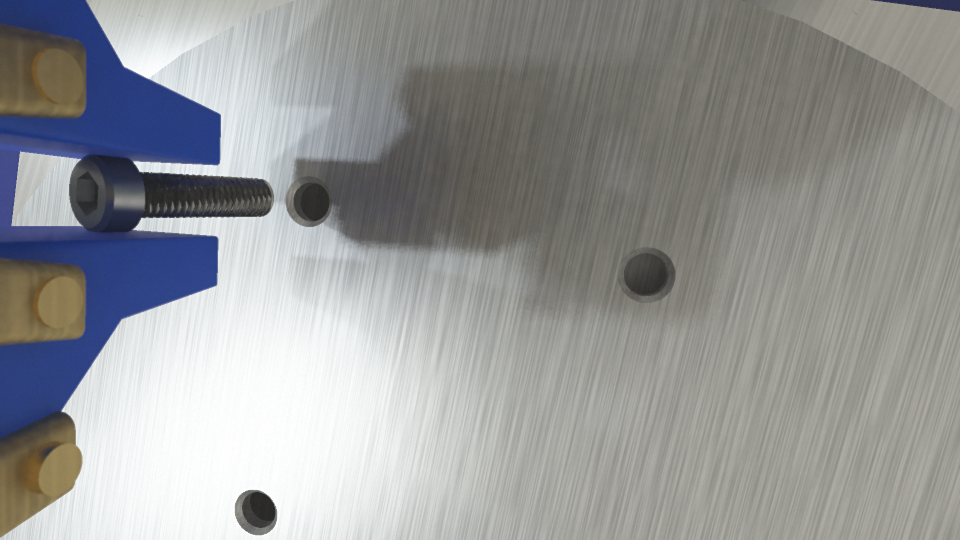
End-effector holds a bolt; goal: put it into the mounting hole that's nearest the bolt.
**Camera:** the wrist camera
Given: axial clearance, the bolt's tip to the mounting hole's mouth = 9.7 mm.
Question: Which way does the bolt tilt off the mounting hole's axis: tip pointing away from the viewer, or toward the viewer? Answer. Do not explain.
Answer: toward

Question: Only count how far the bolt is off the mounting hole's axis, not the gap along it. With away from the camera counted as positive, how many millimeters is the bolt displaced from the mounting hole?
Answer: 3 mm

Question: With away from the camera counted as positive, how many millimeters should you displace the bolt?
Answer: -3 mm

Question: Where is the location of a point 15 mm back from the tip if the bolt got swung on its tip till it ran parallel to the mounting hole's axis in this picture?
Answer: (198, 192)

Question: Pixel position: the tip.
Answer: (261, 197)

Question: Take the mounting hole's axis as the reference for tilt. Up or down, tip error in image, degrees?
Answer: Up 2°

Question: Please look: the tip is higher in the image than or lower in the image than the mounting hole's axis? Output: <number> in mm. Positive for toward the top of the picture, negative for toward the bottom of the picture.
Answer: 0

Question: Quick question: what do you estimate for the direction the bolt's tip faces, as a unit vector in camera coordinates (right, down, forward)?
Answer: [0.51, -0.08, 0.86]

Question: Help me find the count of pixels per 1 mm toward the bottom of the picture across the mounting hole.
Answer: 6.0

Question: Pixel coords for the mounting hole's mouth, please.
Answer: (308, 201)

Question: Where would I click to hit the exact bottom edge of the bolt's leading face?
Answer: (261, 216)

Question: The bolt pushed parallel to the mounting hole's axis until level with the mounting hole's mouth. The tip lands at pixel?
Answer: (293, 200)

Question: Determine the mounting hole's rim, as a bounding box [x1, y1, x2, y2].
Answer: [290, 181, 327, 221]

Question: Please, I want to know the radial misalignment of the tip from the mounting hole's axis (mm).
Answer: 3 mm
